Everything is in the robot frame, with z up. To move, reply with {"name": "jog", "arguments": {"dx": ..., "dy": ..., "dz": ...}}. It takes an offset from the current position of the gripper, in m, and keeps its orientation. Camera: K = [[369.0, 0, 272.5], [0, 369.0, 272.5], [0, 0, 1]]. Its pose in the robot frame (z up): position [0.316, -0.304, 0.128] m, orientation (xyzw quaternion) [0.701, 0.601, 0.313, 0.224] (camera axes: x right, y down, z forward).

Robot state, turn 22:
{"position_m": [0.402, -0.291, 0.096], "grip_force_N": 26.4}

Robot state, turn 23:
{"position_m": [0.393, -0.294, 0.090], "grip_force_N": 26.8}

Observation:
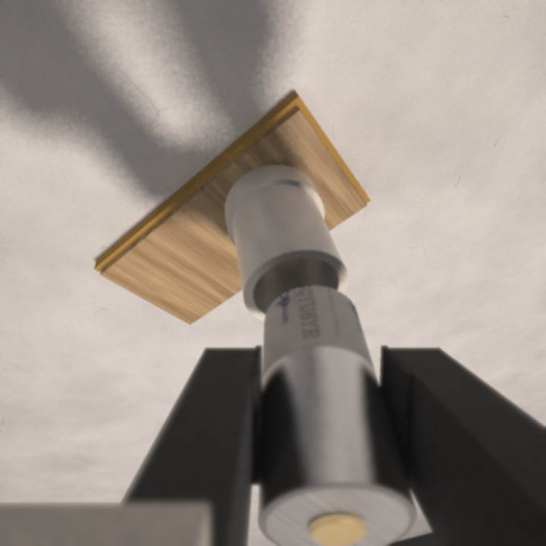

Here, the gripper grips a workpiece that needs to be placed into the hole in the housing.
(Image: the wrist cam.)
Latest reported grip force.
26.8 N

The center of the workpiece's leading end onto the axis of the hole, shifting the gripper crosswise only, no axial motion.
{"name": "jog", "arguments": {"dx": 0.001, "dy": -0.001, "dz": 0.000}}
